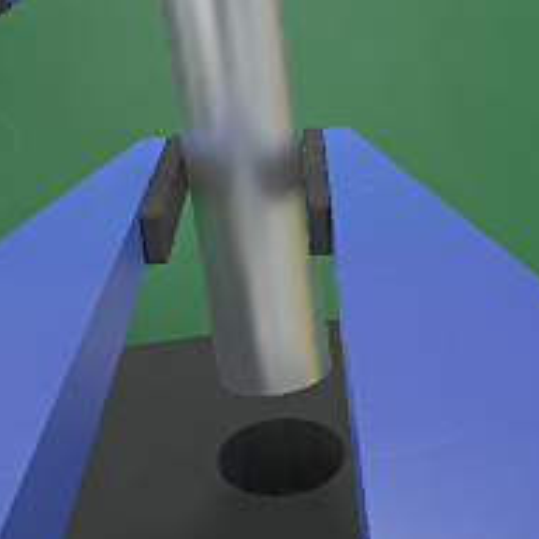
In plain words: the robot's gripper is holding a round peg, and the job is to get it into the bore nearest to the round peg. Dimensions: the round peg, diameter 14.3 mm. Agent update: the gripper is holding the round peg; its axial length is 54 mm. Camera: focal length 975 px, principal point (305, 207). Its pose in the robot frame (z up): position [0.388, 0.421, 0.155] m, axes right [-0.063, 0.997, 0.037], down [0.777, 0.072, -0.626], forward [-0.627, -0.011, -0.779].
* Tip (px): (275, 371)
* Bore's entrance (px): (281, 454)
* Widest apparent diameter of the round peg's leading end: 112 px
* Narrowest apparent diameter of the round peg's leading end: 45 px
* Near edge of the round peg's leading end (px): (276, 394)
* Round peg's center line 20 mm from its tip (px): (253, 220)
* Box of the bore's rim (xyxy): [216, 418, 345, 496]
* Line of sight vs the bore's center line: 55°
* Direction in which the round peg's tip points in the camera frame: [0.13, 0.96, 0.24]
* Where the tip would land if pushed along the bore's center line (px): (281, 454)
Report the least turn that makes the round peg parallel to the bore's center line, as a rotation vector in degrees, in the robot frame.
[-4, 7, -2]
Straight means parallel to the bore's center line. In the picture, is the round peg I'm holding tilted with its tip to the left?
No
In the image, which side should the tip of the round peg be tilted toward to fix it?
Left
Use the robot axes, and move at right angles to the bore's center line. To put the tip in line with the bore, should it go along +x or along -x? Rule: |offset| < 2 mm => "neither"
neither
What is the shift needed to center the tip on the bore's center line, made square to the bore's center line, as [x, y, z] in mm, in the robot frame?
[0.1, 0.0, 0.1]
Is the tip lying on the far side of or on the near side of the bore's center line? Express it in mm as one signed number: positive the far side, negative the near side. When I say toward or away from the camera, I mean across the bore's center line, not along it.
+0.1
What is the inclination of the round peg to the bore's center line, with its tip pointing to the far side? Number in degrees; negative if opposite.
-7
